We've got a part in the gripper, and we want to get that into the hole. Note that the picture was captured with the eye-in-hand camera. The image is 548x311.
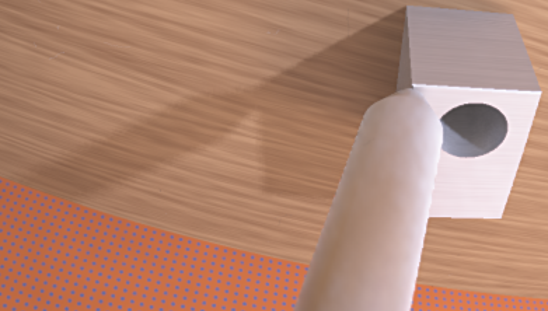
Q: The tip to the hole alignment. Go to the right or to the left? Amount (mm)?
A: 18 mm right
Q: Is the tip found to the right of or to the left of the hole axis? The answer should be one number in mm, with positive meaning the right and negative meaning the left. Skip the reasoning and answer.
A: -18
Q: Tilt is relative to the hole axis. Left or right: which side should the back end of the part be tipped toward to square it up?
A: Right
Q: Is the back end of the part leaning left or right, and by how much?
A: Left, 11.3°
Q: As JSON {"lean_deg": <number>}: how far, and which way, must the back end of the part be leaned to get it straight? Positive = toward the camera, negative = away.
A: {"lean_deg": -2.8}
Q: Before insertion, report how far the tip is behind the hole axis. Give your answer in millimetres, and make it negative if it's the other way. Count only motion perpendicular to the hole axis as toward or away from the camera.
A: -17
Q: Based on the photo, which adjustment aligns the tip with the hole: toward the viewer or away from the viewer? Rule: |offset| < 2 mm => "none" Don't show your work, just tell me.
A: away
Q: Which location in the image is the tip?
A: (410, 100)
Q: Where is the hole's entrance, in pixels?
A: (471, 131)
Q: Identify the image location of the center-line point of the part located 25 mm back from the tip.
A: (395, 156)
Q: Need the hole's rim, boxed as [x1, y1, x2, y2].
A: [434, 102, 508, 157]
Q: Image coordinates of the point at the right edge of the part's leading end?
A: (425, 100)
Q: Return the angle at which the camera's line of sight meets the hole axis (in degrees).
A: 42.5
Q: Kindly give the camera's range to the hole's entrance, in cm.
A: 18.5 cm
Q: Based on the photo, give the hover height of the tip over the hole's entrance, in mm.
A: 1
